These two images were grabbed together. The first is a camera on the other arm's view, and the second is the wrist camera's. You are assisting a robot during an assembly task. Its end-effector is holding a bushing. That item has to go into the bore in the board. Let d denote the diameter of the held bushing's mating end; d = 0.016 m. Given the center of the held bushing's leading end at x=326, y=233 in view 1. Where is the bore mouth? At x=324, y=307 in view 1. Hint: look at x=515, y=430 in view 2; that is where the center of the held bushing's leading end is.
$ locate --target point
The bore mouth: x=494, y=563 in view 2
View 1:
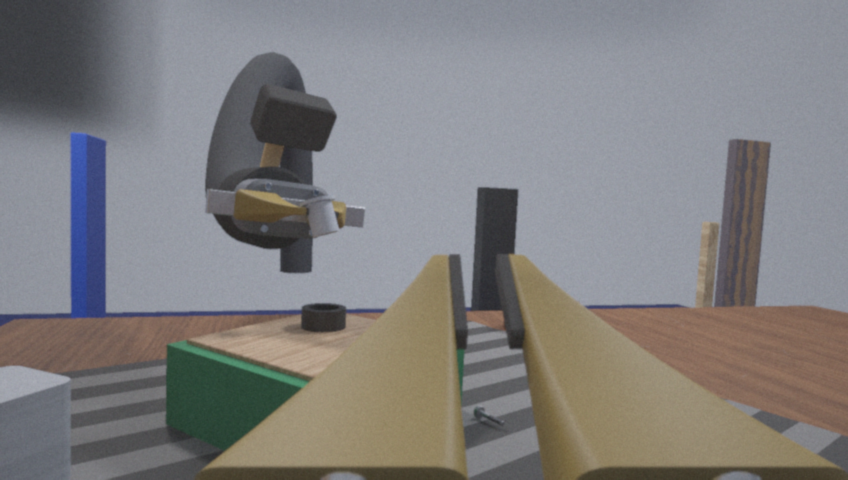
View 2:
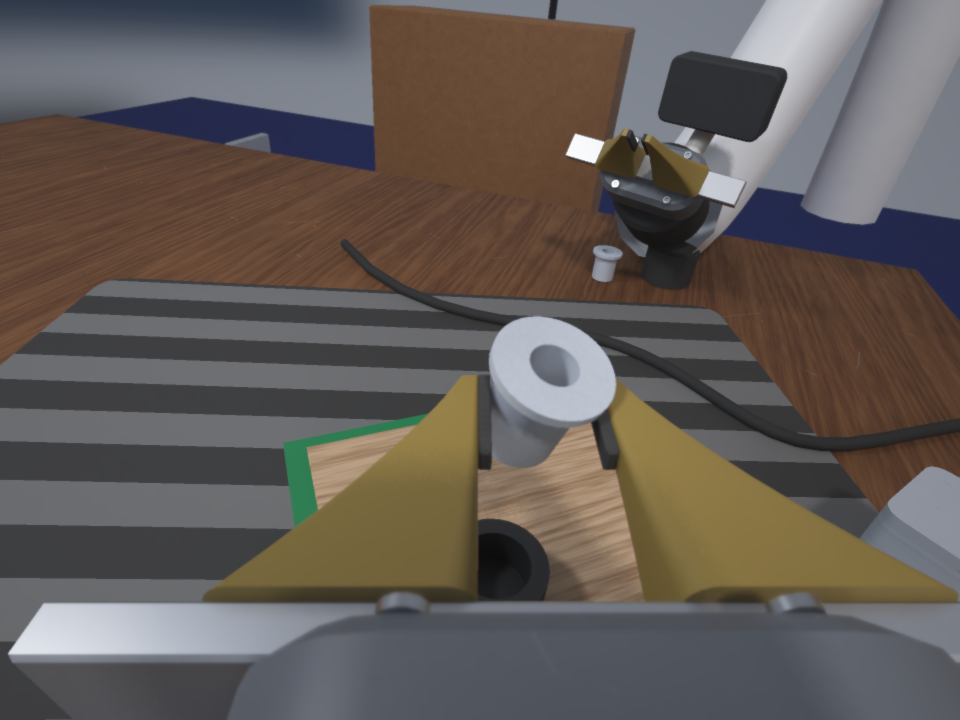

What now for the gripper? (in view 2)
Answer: Tilt the bushing's upper end 13° left and 13° away from the camera, pivoting on its bottom. Then guide it straight in.
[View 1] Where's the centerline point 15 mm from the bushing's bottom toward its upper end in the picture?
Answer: x=319, y=209
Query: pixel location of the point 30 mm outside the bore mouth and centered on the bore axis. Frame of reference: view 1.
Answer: x=325, y=258
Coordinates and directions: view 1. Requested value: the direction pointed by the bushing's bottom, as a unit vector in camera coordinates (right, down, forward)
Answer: [0.26, 0.97, -0.03]
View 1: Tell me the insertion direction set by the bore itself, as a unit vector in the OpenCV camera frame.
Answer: [-0.05, 1.00, 0.07]
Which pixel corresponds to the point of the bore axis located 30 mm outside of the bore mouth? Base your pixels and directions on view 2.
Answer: x=507, y=480
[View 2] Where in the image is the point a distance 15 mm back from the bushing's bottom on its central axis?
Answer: x=542, y=386
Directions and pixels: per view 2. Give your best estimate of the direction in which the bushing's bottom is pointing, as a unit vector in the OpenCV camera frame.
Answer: [-0.25, 0.61, 0.75]
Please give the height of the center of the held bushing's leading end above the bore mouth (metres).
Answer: 0.0448 m
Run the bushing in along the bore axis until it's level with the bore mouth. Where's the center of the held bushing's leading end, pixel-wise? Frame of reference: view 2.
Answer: x=495, y=566
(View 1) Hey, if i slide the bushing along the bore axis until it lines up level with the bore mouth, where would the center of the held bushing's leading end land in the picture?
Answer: x=323, y=307
